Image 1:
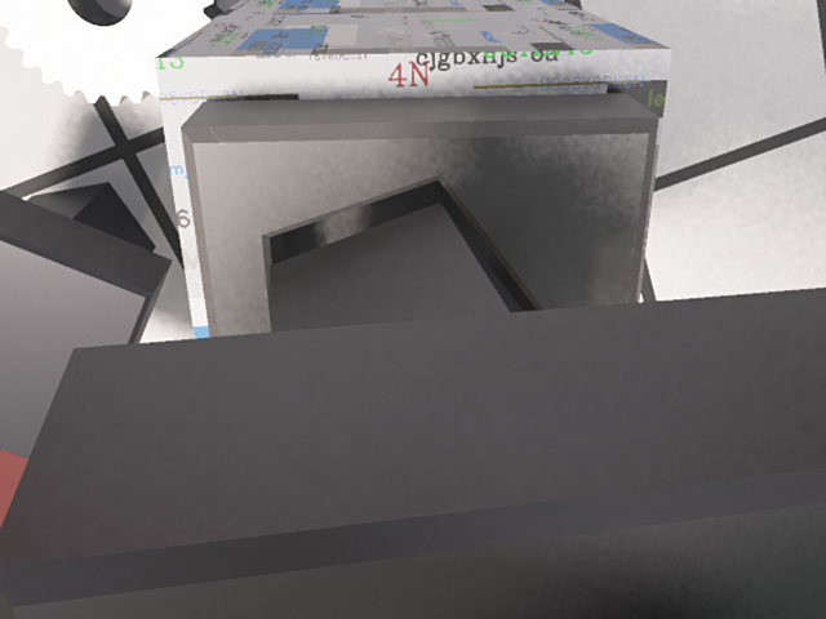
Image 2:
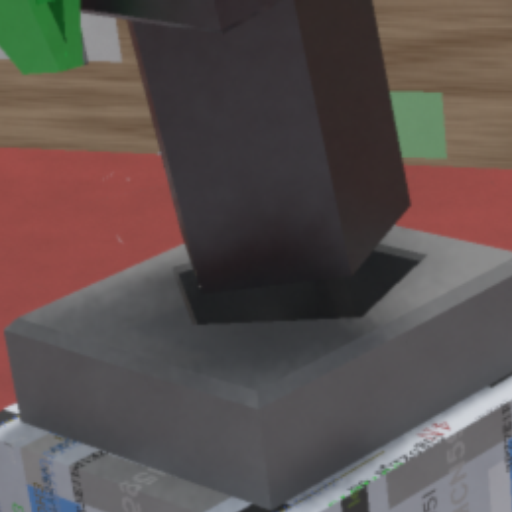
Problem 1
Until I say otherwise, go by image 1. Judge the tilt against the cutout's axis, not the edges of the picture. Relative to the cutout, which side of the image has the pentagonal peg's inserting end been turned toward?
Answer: Left
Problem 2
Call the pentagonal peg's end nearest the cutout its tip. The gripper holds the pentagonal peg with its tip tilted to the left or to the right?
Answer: The tip is tilted to the left.
